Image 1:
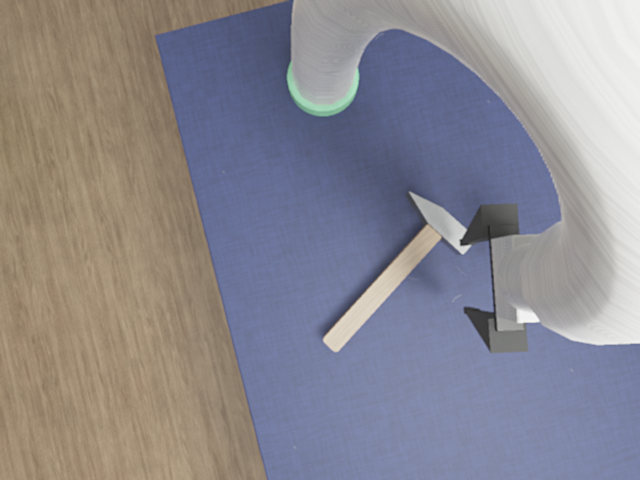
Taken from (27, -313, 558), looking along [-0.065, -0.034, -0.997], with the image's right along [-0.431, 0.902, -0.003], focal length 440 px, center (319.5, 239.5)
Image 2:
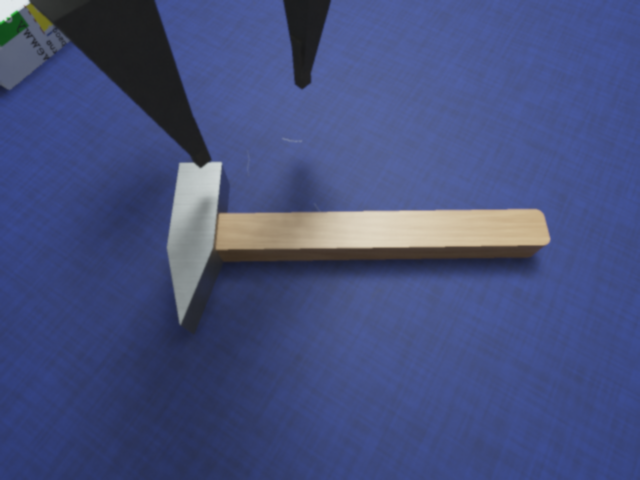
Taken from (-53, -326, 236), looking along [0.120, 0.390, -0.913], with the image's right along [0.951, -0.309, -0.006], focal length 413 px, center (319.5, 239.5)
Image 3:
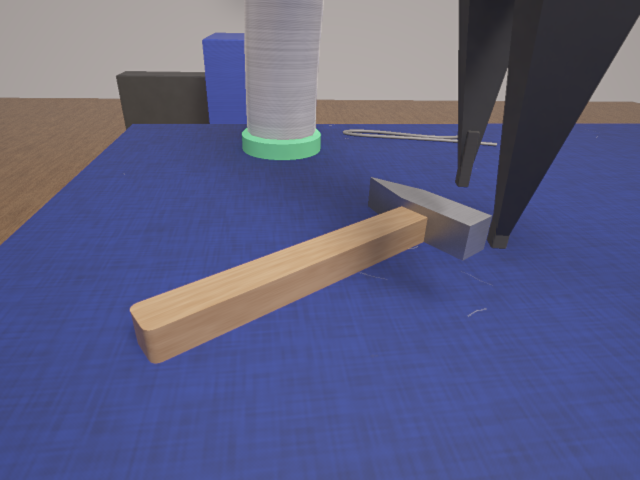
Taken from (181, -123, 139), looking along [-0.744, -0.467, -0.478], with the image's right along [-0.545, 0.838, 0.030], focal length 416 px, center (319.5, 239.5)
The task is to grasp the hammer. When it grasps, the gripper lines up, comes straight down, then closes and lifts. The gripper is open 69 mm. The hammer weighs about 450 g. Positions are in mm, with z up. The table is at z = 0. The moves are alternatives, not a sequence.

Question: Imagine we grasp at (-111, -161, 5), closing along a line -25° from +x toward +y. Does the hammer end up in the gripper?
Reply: No

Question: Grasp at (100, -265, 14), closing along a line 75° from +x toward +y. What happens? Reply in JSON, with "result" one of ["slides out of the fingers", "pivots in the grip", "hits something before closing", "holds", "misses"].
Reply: {"result": "pivots in the grip"}
